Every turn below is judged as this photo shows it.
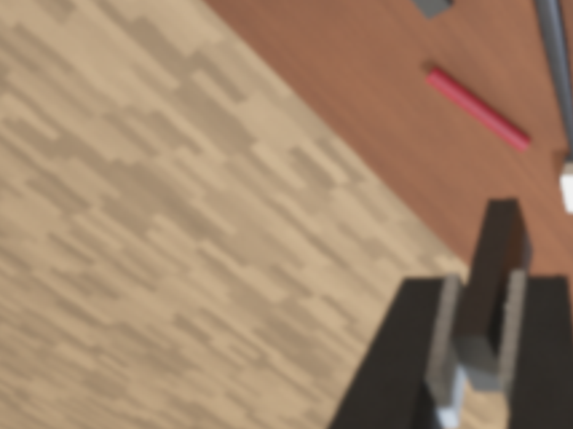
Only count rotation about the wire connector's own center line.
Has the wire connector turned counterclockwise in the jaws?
Yes
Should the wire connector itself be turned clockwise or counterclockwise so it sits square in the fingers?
Clockwise
